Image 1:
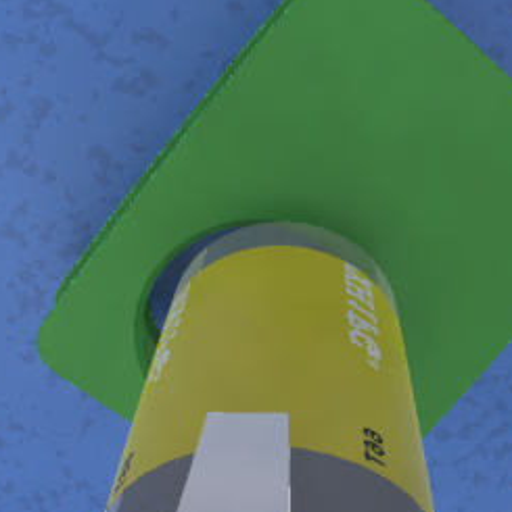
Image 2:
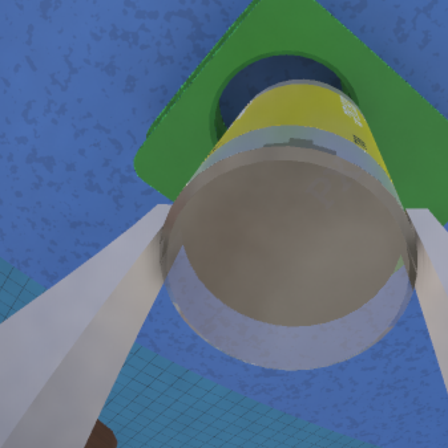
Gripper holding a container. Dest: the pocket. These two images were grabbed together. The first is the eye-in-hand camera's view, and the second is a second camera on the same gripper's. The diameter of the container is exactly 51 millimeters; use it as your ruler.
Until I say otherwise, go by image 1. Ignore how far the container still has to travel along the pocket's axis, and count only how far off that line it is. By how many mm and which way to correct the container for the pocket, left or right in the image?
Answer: 7.4 mm left
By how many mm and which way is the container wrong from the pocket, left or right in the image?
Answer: 7.4 mm right
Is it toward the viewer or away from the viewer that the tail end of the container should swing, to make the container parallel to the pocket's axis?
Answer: toward
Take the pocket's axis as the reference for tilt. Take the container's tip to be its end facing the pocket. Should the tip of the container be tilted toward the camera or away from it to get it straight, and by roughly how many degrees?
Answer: Away from the camera, 6.0°
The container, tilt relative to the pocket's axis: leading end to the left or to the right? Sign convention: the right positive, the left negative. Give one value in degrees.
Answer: 9.2
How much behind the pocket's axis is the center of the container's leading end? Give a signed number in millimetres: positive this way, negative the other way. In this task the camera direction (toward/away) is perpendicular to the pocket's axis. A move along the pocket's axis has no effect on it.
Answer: -4.5
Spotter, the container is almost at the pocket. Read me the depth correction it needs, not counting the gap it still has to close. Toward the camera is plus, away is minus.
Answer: -4.5 mm
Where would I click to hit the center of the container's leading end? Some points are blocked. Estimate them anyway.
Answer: (284, 321)
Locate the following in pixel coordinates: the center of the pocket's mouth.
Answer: (254, 336)
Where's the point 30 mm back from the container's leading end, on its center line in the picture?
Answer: (279, 397)
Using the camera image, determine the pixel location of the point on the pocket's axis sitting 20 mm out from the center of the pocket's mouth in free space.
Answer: (261, 373)
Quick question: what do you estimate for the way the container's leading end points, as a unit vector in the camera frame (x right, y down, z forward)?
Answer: [-0.01, -0.38, 0.93]
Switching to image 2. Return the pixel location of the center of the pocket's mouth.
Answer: (285, 125)
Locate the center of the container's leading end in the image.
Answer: (302, 146)
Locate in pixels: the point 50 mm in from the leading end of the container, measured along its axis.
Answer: (296, 194)
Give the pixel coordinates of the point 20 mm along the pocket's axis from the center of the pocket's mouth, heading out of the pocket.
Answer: (289, 146)
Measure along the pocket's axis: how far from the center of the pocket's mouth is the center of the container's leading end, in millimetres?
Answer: 5.3 mm
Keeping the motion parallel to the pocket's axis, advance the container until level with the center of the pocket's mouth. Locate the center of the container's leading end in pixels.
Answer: (300, 141)
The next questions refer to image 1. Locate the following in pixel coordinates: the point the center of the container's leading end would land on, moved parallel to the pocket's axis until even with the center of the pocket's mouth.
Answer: (282, 312)
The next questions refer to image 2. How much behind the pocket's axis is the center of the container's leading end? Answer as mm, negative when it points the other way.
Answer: 7.6
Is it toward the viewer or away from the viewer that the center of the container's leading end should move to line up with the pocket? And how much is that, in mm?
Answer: toward, 7.6 mm
